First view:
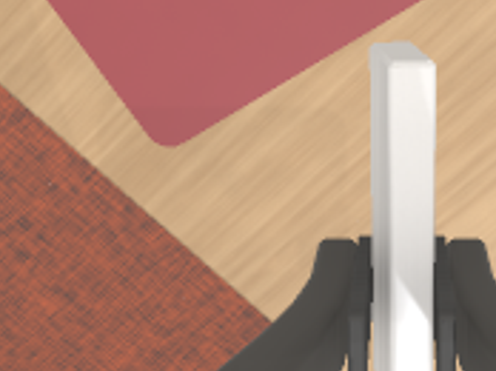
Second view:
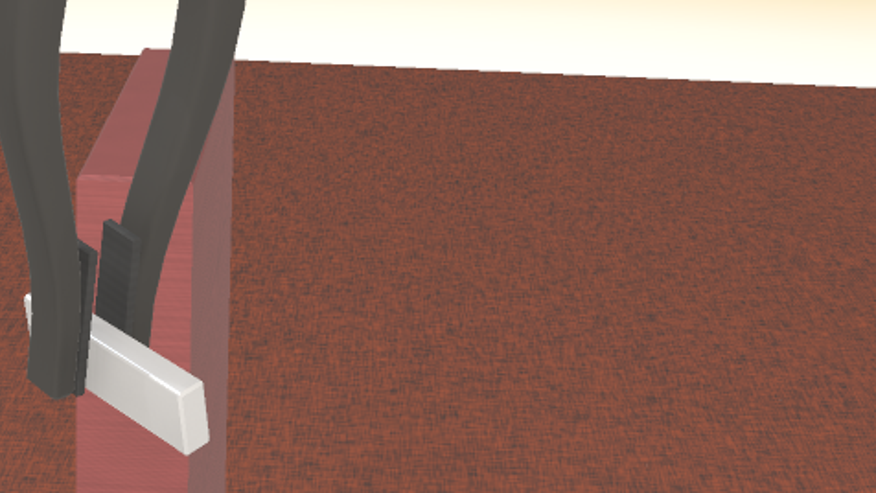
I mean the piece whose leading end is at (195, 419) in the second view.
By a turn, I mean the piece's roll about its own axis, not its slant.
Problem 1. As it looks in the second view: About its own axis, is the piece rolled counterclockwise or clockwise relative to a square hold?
Counterclockwise
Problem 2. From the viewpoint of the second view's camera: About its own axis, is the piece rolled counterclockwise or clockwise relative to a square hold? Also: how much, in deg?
Counterclockwise, 12°
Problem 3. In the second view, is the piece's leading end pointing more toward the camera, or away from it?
Toward
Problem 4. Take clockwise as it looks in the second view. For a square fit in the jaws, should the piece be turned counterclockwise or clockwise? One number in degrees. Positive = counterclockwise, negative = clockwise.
-12
